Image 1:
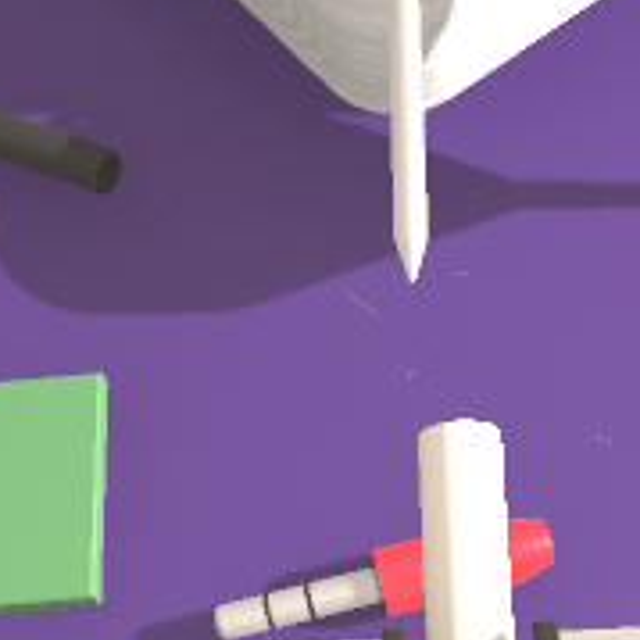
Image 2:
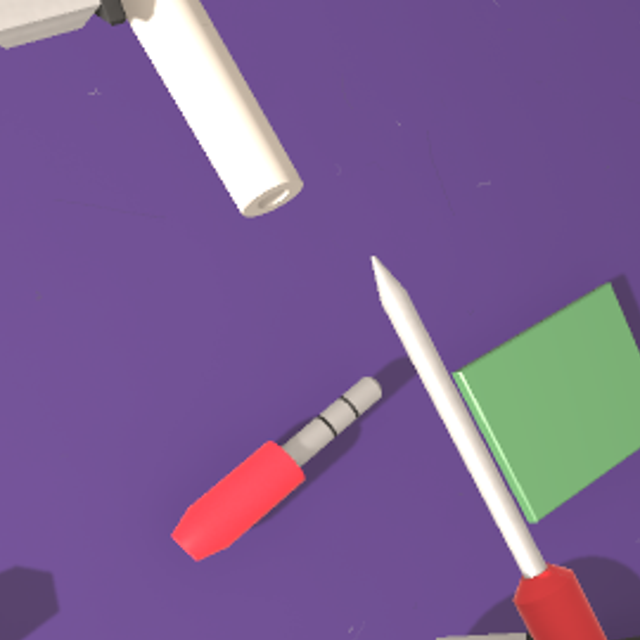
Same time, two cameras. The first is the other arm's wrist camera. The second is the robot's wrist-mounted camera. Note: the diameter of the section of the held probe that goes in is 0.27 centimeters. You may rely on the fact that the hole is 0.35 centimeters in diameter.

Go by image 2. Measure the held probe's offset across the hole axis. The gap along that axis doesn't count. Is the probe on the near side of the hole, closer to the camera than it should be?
Yes
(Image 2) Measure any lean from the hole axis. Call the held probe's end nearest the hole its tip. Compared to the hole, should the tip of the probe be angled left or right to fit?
Left.
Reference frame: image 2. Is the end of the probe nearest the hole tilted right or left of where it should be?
right
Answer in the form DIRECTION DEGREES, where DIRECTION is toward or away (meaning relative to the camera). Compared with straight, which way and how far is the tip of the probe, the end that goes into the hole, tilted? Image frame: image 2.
toward 3
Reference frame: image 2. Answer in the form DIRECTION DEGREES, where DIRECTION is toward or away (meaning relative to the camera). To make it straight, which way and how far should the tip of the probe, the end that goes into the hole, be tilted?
away 3
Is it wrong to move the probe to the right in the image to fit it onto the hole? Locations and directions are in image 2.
Yes
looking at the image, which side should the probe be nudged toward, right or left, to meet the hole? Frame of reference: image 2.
left
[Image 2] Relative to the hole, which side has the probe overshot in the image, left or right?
Right
